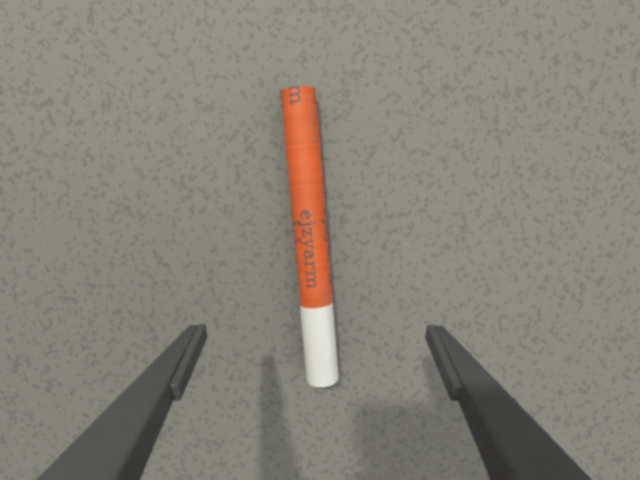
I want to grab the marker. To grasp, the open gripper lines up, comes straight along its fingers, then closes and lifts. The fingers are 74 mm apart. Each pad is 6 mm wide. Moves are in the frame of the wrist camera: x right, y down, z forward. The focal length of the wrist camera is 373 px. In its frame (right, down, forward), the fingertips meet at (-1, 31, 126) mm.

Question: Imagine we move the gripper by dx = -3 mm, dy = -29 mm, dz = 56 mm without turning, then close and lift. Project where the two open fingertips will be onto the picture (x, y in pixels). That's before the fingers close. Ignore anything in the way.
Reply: (235, 243) and (386, 244)

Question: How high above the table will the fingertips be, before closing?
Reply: 5 mm

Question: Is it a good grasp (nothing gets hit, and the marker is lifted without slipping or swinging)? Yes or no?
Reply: Yes

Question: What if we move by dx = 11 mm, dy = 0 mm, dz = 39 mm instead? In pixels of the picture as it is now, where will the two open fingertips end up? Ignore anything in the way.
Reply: (257, 308) and (424, 309)

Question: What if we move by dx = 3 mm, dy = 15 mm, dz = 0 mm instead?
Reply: (216, 375) and (434, 375)
